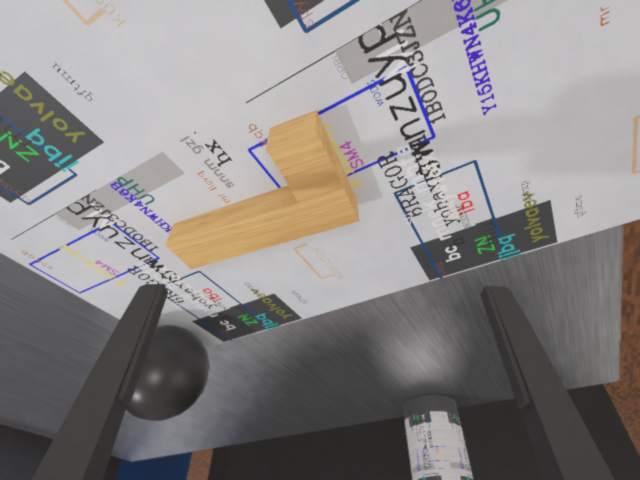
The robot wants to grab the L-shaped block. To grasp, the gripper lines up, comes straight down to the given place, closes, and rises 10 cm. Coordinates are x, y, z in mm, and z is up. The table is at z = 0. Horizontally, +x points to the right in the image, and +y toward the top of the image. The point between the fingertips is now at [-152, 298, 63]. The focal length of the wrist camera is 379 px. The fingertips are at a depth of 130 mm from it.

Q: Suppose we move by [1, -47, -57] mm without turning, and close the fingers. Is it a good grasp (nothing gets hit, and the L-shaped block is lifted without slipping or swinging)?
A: No.

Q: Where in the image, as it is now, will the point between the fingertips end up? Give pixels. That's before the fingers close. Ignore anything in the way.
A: [325, 253]

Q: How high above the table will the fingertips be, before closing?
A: 6 mm

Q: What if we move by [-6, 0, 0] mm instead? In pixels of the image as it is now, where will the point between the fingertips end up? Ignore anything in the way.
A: [306, 288]

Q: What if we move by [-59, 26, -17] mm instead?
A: [142, 196]

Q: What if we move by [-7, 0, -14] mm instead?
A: [306, 258]

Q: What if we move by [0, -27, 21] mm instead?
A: [322, 381]

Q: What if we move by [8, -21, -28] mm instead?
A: [341, 263]

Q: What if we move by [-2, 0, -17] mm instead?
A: [319, 251]
